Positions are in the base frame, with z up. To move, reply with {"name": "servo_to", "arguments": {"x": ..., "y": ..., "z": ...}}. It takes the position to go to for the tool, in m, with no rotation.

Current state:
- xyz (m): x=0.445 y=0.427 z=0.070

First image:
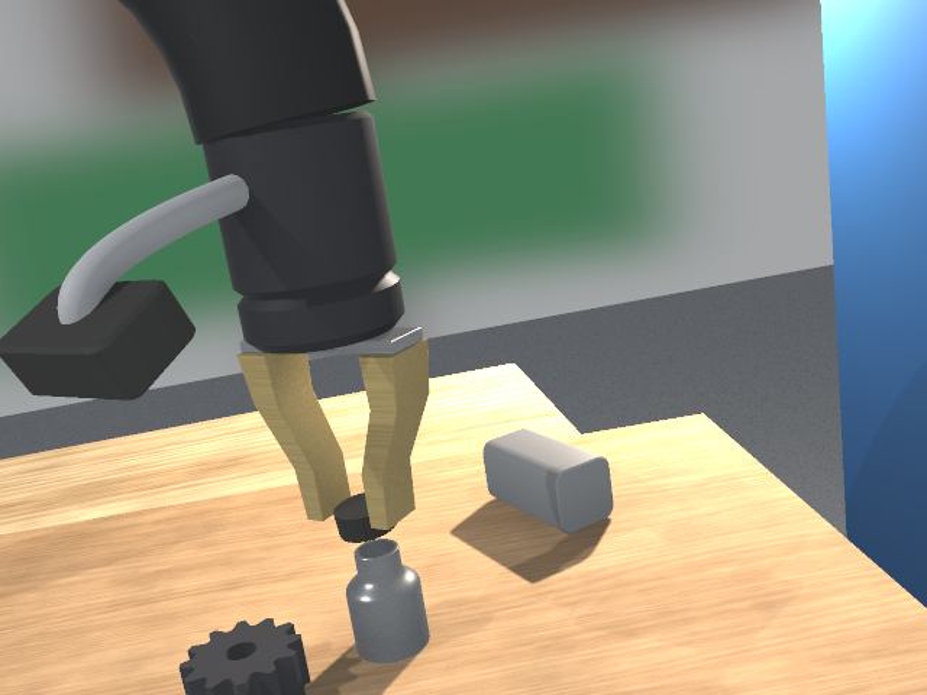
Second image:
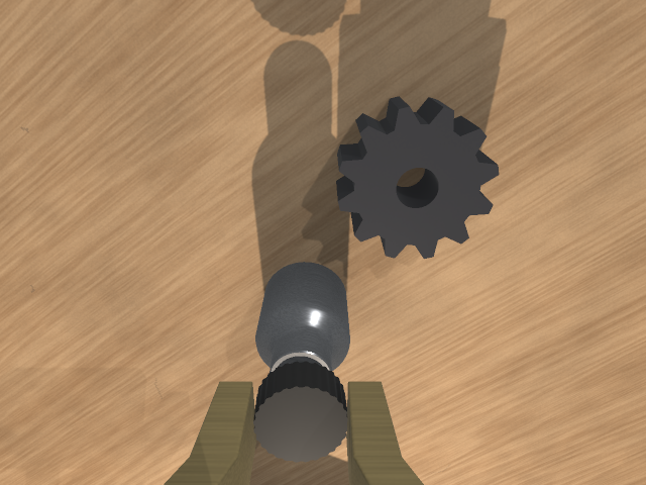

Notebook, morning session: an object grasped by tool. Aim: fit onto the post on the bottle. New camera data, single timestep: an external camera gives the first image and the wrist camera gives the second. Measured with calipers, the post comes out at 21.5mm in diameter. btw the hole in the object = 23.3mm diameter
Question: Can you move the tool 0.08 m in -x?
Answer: {"name": "servo_to", "arguments": {"x": 0.365, "y": 0.427, "z": 0.070}}

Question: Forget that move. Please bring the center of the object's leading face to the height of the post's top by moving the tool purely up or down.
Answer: {"name": "servo_to", "arguments": {"x": 0.445, "y": 0.427, "z": 0.058}}
